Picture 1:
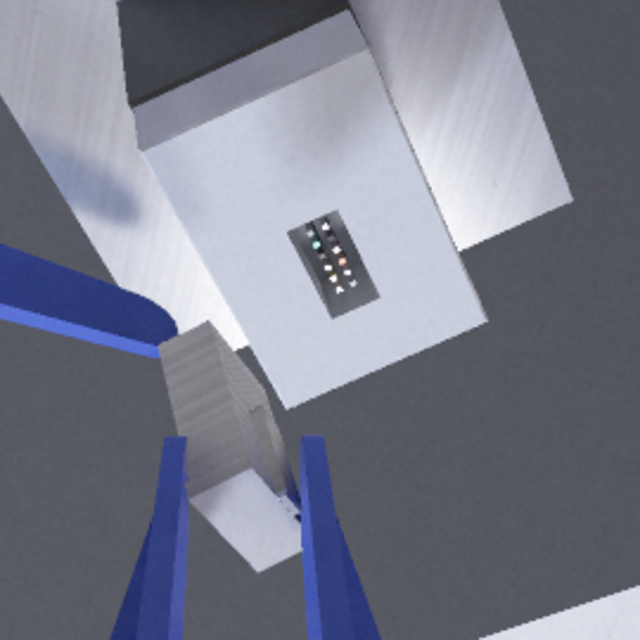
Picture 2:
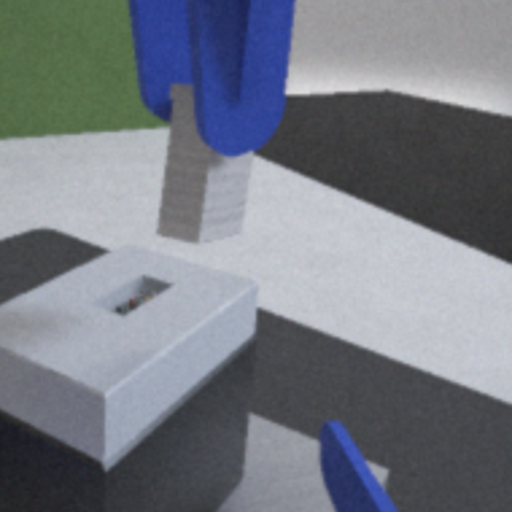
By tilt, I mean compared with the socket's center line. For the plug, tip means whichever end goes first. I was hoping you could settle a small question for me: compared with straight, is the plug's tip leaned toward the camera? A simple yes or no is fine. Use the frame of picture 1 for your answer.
Yes
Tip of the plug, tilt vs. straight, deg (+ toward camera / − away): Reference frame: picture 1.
10°
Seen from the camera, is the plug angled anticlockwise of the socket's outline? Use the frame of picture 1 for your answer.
Yes
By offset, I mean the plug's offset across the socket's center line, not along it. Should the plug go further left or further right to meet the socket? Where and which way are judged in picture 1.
right
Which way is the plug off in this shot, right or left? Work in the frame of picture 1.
It's off to the left.
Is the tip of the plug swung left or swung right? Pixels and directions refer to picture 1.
It's swung left.
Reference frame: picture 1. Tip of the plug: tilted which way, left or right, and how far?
3° to the left
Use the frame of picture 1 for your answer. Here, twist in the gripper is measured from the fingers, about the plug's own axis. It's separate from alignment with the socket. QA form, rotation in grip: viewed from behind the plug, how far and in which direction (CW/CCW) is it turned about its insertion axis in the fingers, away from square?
25° CCW
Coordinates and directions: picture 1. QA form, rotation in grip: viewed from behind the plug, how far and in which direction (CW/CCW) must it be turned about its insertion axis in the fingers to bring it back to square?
25° CW
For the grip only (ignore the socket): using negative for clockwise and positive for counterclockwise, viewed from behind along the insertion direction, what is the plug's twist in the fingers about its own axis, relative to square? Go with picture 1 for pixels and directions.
25°
